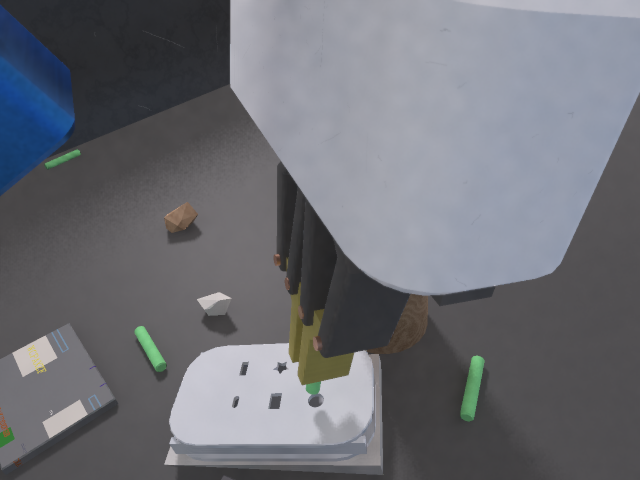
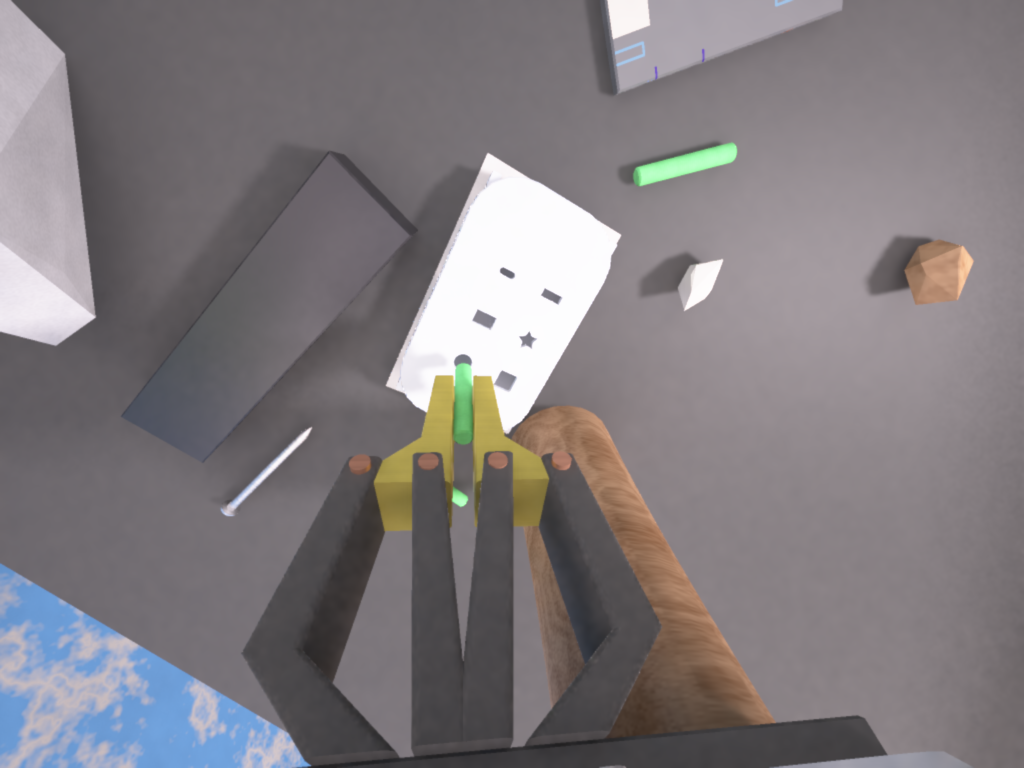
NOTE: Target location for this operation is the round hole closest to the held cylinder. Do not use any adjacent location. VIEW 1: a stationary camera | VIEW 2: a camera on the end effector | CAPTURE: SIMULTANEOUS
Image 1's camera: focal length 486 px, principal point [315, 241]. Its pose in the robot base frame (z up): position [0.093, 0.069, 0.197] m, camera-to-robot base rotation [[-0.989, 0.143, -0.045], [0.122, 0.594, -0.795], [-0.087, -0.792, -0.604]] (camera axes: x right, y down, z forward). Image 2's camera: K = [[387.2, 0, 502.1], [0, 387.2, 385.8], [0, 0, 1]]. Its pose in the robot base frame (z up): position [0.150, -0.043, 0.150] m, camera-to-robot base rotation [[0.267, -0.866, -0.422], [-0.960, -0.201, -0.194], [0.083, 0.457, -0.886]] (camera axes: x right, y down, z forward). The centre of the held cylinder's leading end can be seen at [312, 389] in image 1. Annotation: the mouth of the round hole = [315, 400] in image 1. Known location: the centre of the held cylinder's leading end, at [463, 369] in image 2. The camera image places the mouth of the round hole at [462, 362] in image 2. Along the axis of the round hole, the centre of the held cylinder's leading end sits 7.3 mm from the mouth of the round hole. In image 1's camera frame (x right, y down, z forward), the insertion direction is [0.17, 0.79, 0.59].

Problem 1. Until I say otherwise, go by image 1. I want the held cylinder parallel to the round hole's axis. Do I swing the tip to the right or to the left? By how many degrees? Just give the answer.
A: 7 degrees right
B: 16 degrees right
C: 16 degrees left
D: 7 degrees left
B
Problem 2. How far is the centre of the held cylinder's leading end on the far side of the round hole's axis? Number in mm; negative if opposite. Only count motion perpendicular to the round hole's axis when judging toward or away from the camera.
0.0
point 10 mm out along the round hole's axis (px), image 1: [311, 385]
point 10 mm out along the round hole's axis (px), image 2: [463, 372]
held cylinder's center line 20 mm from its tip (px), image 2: [463, 407]
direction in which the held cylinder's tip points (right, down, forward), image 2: [-0.08, -0.62, 0.78]
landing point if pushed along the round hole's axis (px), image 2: [462, 362]
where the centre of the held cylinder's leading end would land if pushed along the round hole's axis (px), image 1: [315, 400]
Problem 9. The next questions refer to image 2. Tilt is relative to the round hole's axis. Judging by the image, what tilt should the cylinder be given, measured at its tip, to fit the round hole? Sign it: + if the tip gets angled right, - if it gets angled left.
-3°
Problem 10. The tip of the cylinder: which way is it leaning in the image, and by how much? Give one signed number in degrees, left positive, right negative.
-3°
